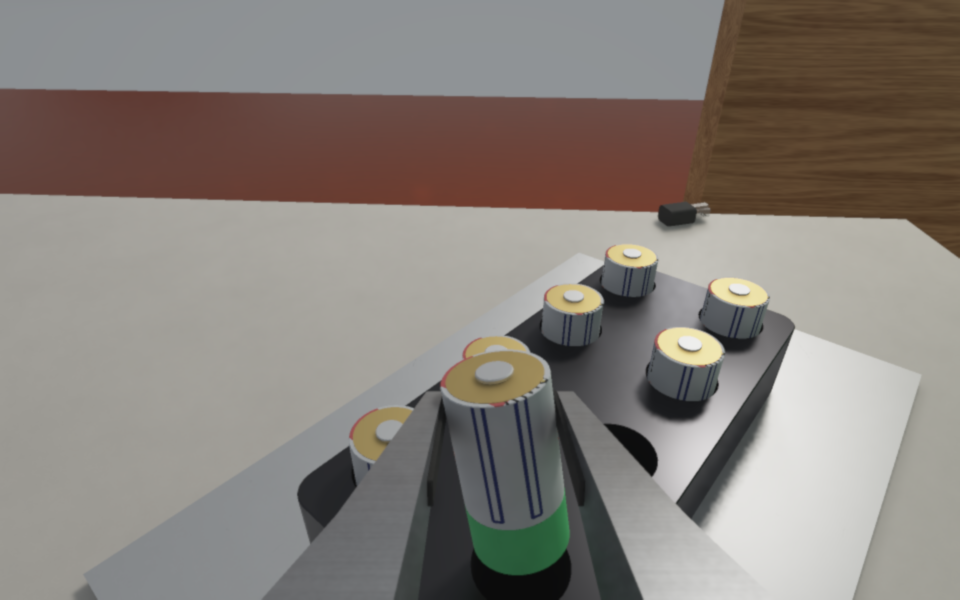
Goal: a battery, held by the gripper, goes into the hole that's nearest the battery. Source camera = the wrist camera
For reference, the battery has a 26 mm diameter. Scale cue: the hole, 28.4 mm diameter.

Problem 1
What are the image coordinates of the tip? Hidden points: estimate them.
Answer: [521, 535]
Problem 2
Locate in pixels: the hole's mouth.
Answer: [520, 563]
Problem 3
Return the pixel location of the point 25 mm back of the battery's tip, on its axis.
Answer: [508, 460]
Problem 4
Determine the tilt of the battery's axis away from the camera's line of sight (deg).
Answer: 45°
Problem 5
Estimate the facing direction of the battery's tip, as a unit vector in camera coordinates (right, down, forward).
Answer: [0.15, 0.91, 0.38]
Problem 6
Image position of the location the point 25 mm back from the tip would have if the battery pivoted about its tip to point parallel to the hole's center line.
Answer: [524, 472]
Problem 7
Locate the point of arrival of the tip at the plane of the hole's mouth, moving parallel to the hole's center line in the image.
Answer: [519, 562]
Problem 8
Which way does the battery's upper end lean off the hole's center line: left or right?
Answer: Left
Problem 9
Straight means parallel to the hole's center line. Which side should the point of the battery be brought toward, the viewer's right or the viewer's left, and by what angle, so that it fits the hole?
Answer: The viewer's left, 10°
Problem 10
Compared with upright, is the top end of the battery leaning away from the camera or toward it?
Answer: away
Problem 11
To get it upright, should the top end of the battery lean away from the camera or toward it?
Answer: toward
